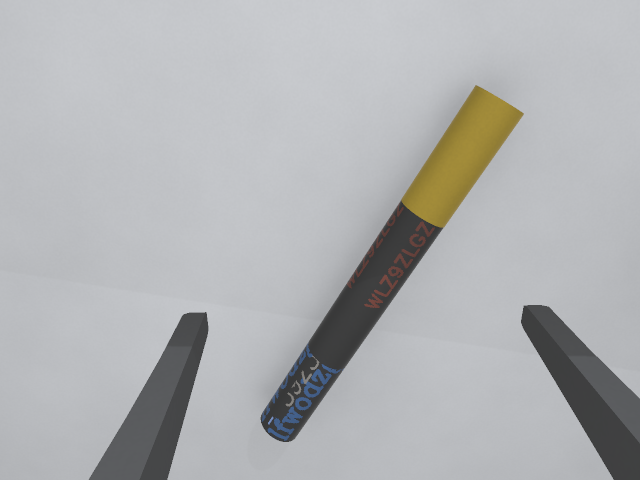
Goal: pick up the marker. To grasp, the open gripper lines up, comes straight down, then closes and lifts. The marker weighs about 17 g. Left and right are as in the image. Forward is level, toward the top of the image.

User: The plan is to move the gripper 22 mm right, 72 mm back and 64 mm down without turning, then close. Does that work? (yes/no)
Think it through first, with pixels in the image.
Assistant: Open fingertips: [315, 385] and [485, 381]
Their height above the table: 6 mm
Way in: a finger hits the marker at [306, 399].
Answer: no

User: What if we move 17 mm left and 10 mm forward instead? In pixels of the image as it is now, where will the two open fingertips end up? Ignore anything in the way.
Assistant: [113, 280] and [441, 273]

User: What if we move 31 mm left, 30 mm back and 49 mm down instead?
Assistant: [146, 315] and [350, 311]

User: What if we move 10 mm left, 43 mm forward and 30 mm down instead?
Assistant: [170, 80] and [458, 76]

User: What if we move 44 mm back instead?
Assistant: [224, 477] and [491, 470]

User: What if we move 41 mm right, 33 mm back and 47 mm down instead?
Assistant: [374, 326] and [576, 321]

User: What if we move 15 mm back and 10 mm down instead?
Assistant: [221, 351] and [494, 345]
